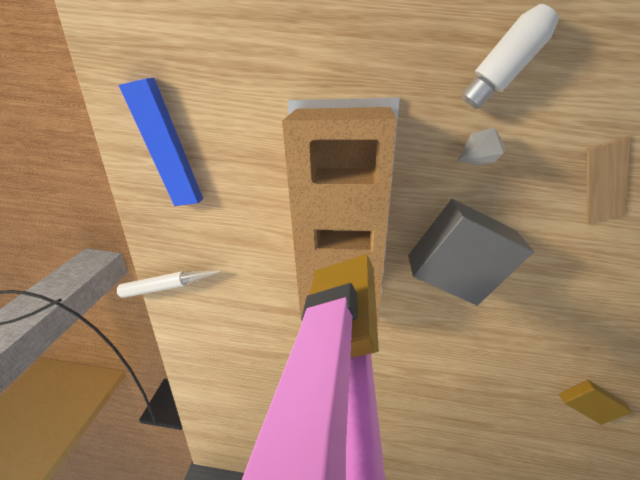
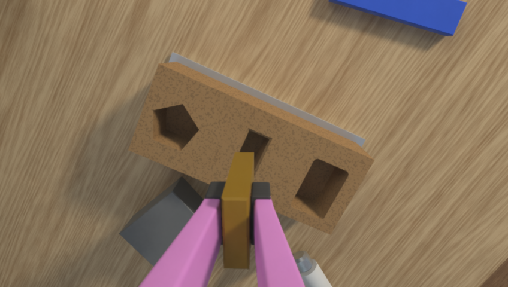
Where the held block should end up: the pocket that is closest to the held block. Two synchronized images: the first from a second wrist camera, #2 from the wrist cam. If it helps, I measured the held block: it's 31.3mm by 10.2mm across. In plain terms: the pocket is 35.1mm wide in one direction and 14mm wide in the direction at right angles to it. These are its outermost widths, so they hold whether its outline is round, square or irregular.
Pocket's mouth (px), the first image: x=343, y=241
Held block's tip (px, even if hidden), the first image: x=343, y=268
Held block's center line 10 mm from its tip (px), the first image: x=342, y=279
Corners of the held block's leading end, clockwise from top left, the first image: x=316, y=270, x=365, y=254, x=371, y=266, x=323, y=281
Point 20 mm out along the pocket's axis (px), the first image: x=341, y=258
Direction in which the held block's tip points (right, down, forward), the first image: [0.11, -0.52, 0.85]
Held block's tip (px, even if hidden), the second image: x=244, y=178
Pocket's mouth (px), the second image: x=248, y=159
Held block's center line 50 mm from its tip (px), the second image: x=237, y=226
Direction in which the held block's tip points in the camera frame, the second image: [0.03, -0.28, 0.96]
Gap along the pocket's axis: 29.2 mm
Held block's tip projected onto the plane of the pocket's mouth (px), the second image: x=247, y=161
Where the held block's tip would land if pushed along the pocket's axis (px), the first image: x=346, y=241
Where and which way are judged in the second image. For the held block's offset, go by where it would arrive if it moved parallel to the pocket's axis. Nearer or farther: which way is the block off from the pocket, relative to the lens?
Farther
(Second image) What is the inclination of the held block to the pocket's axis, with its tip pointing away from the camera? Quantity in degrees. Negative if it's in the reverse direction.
-0.2
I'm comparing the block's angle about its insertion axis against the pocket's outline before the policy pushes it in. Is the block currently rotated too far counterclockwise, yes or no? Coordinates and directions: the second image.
Yes.
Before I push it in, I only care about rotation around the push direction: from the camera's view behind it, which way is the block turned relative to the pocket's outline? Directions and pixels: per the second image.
Counterclockwise
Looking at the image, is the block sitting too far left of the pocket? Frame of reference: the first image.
No
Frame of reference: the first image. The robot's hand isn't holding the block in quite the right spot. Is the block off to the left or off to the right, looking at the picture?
It's off to the right.
